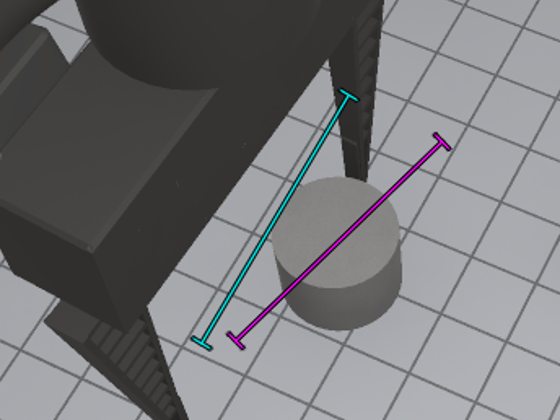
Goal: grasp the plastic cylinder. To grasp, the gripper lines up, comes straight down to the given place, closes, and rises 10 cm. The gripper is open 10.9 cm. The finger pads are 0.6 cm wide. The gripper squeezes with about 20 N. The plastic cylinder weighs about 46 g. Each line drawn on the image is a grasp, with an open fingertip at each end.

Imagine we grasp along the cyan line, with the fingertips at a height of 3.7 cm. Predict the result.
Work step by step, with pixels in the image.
Open fingertips: (201, 343) and (348, 95)
Way in: clear.
Between the pads: nothing. They close 0.4 cm short of it.
Answer: The fingers miss it, and close on air.
